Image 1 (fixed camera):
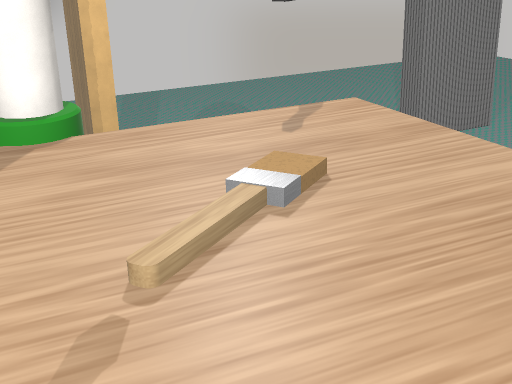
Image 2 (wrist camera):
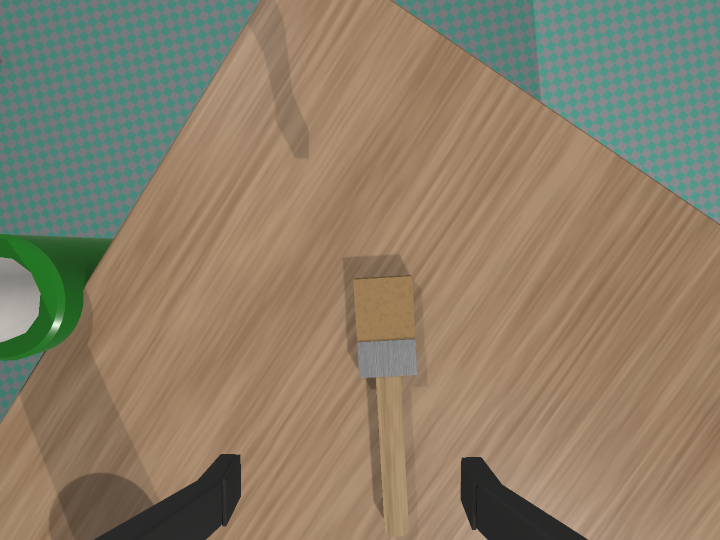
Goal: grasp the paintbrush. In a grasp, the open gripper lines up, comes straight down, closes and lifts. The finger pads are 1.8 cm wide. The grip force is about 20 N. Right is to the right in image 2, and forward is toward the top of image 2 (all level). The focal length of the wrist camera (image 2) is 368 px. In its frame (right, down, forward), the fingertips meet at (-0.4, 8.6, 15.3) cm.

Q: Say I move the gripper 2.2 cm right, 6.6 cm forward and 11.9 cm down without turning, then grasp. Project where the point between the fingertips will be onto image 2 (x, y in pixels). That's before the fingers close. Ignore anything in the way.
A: (386, 287)

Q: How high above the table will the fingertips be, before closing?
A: 0.5 cm

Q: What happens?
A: It's held firmly, and lifts cleanly.
